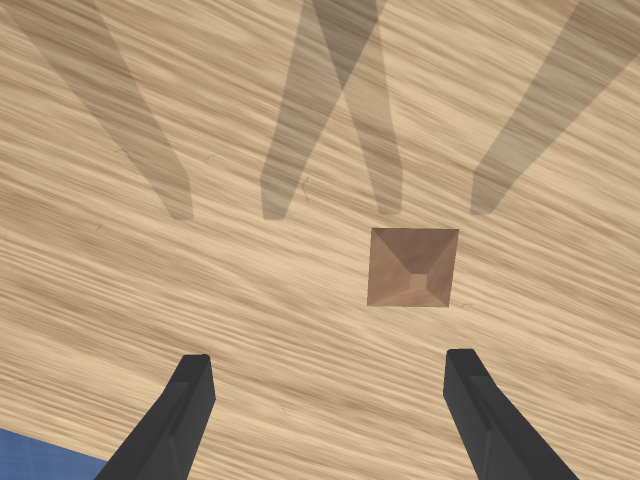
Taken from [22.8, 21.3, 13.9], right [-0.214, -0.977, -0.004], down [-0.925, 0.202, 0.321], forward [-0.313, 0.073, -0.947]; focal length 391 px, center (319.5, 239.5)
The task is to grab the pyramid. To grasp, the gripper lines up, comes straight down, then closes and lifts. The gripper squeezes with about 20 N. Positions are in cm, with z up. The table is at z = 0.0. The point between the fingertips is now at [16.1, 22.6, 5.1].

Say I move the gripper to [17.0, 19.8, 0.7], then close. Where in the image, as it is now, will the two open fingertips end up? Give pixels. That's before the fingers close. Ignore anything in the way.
[312, 266] and [483, 262]

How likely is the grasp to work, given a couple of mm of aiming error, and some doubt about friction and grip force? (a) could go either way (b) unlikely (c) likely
b

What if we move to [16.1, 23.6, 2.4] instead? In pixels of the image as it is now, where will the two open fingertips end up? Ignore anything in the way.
[205, 332] and [388, 328]

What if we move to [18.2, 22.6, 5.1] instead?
[188, 309] and [434, 303]
